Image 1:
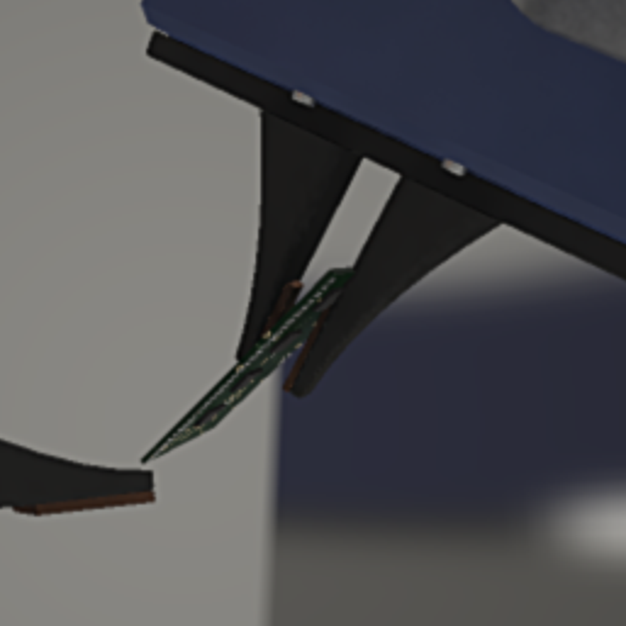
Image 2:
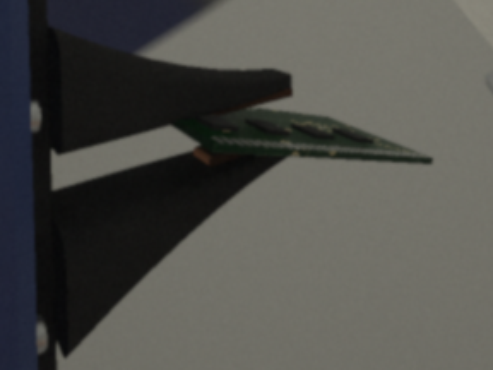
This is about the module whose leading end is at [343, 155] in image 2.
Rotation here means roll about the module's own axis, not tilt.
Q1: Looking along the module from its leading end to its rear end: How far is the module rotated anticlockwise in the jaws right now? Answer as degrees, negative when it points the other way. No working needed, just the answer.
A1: -19

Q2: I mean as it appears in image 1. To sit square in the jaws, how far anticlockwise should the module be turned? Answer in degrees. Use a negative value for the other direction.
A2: 19

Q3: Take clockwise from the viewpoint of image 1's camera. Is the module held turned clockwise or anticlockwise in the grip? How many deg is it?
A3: 19 degrees clockwise

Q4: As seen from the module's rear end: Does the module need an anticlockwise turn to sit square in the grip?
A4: No
